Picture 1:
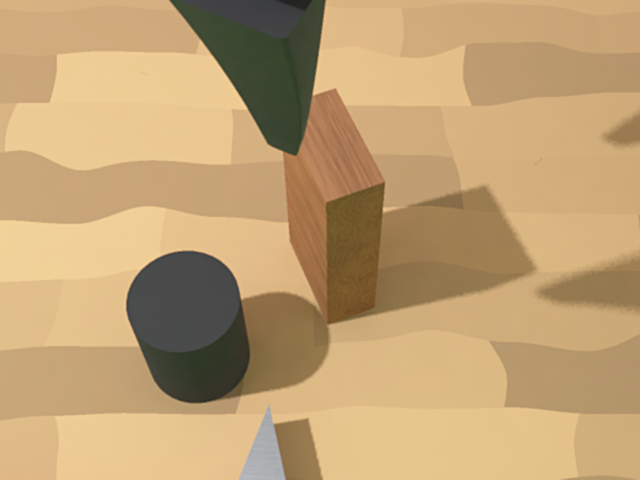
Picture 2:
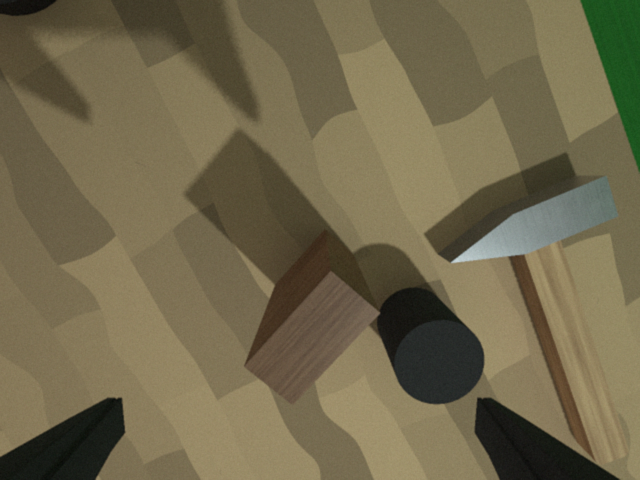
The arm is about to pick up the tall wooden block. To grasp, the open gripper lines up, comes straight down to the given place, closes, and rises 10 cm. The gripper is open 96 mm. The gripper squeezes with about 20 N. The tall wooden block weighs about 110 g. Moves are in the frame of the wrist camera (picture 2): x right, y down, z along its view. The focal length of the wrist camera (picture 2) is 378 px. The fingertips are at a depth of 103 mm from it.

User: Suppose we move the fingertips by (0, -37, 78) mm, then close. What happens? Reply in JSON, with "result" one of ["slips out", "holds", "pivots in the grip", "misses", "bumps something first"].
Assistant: {"result": "slips out"}
